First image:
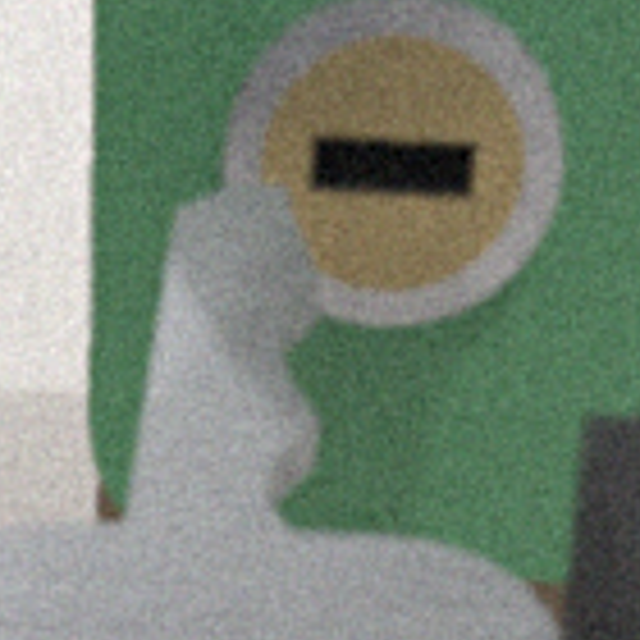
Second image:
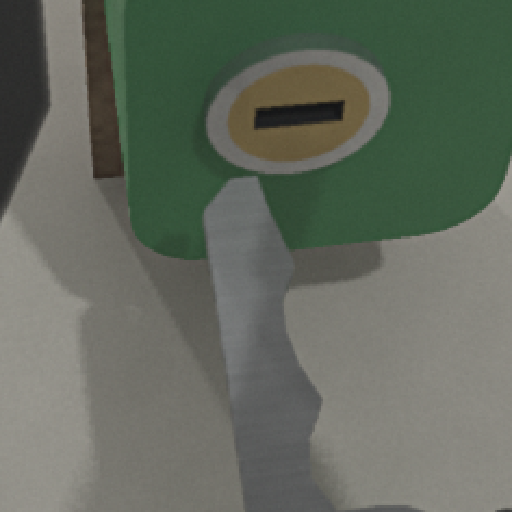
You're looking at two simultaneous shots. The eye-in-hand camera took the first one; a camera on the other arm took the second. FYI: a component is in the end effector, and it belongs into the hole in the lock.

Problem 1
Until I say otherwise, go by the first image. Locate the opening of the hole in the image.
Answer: (392, 167)

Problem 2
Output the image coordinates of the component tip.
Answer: (261, 206)

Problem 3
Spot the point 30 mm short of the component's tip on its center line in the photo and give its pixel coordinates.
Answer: (226, 555)

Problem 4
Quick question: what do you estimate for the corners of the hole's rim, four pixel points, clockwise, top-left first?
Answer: (311, 134), (478, 142), (472, 199), (307, 191)

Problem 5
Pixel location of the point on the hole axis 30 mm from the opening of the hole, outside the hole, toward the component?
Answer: (400, 385)

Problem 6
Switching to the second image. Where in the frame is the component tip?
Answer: (243, 184)

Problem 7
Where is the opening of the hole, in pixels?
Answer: (299, 114)

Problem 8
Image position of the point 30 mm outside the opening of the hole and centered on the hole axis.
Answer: (367, 390)

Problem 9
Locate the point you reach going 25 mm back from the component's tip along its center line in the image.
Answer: (288, 452)

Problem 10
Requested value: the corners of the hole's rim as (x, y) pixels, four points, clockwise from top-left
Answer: (254, 108), (344, 99), (342, 120), (253, 129)

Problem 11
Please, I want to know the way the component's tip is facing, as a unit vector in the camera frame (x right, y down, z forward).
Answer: [-0.16, -0.79, 0.59]

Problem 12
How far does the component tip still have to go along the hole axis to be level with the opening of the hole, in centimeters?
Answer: 0.77 cm

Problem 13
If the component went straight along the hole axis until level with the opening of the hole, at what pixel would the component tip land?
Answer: (230, 121)

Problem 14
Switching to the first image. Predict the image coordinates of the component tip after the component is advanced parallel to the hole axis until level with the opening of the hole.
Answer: (267, 160)

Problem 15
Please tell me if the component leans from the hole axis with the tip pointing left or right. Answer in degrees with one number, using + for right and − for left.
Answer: 0

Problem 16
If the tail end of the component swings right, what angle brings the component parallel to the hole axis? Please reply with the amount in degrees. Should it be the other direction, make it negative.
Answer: 0

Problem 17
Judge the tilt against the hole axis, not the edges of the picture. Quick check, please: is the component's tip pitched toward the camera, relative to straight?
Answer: Yes

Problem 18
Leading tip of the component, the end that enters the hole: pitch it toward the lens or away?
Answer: Away

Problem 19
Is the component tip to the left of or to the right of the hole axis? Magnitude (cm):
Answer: left, 0.68 cm

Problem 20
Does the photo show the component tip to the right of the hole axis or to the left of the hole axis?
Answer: left

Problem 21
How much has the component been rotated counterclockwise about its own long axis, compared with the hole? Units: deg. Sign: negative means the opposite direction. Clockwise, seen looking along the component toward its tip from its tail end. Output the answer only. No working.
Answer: 1
